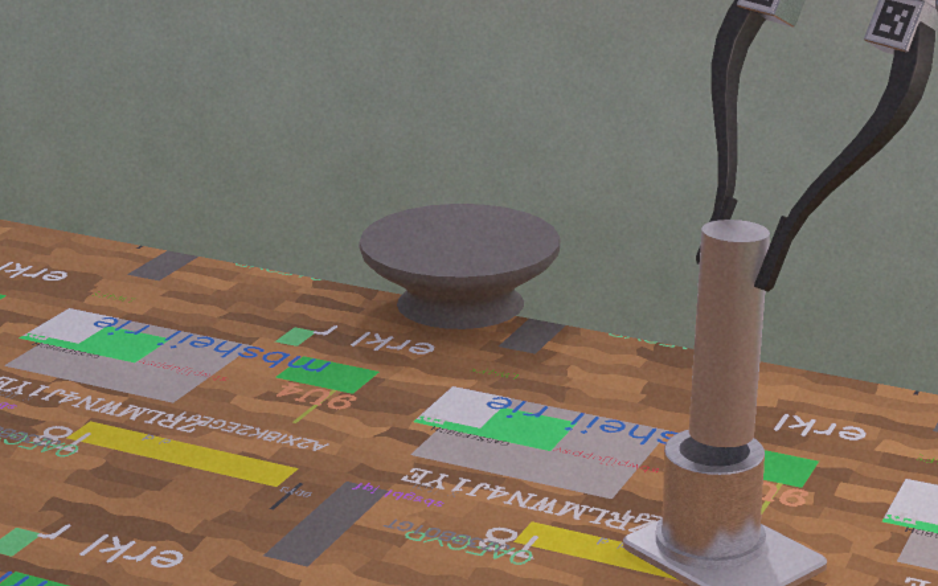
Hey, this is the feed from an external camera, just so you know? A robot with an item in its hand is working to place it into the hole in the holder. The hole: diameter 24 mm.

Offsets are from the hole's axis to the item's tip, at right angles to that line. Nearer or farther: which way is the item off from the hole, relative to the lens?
Nearer
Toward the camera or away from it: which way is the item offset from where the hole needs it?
Toward
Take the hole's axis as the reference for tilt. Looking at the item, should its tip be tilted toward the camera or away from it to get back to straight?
away
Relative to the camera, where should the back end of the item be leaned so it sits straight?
Toward the camera
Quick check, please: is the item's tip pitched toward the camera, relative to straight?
Yes
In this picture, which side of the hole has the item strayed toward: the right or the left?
It has strayed toward the right.
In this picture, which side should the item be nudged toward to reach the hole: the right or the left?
It should be nudged toward the left.
